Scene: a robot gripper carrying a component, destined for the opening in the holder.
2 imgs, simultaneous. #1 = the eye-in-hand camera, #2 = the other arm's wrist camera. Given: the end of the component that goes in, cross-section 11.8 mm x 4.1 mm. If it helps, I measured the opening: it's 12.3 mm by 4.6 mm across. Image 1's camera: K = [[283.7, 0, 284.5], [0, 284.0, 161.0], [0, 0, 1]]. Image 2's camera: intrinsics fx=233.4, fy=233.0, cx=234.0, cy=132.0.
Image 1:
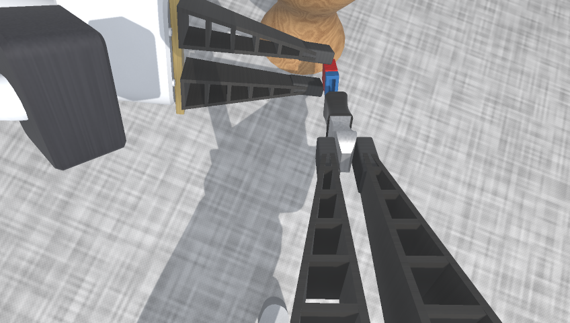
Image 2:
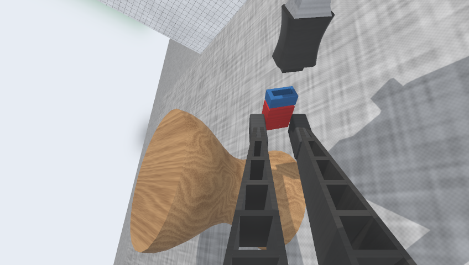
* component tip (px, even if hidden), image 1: [334, 100]
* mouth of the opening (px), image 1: [331, 87]
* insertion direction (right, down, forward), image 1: [0.02, -0.68, 0.73]
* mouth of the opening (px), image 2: [282, 92]
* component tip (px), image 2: [291, 69]
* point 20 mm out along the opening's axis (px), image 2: [290, 63]
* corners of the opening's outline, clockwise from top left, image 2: [271, 91], [290, 88], [293, 93], [273, 96]
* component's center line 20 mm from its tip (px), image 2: [300, 34]
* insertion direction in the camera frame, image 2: [-0.04, 0.62, 0.78]
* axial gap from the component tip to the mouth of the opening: 16 mm
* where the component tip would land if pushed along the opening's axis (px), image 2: [284, 91]
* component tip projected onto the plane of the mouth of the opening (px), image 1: [331, 89]

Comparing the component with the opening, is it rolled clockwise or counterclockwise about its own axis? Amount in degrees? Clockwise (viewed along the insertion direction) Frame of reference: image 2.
1.7° clockwise

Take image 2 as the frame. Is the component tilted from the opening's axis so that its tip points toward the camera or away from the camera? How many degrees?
0.8° away

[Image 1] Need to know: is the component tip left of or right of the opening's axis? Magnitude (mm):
0 mm

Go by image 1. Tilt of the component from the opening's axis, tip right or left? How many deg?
0.8° right

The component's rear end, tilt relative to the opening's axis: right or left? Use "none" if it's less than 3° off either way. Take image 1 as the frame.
none
